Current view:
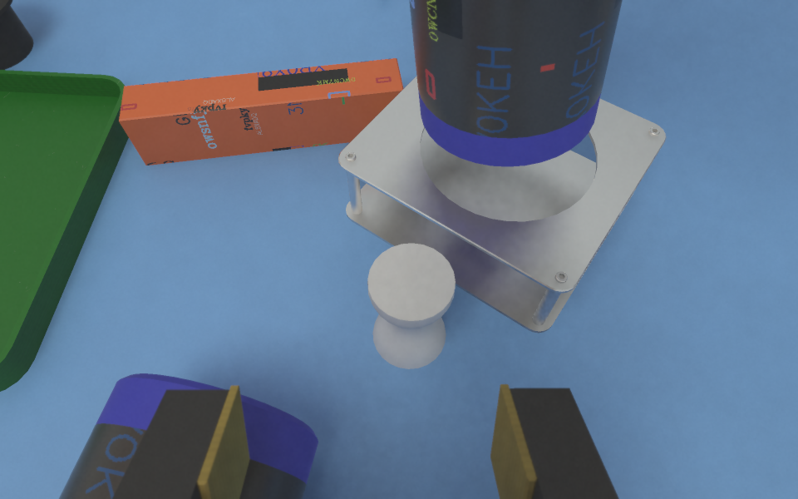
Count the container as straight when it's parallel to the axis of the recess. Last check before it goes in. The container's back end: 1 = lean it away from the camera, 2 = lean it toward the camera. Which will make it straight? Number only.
2
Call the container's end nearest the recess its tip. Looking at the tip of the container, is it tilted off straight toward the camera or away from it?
Toward
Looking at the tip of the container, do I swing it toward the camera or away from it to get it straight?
Away
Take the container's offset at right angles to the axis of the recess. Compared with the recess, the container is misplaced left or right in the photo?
Left
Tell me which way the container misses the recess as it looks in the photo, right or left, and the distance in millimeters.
Left, 4.1 millimeters
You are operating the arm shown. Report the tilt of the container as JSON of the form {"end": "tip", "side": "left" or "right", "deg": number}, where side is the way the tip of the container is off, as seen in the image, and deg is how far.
{"end": "tip", "side": "right", "deg": 8}
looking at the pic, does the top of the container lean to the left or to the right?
left
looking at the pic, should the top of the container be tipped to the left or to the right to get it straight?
right
